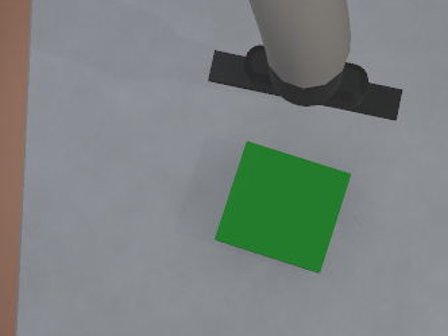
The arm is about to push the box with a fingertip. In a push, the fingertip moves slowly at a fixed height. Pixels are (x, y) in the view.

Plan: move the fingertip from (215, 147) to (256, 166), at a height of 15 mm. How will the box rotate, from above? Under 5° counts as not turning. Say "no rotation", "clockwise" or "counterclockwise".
clockwise
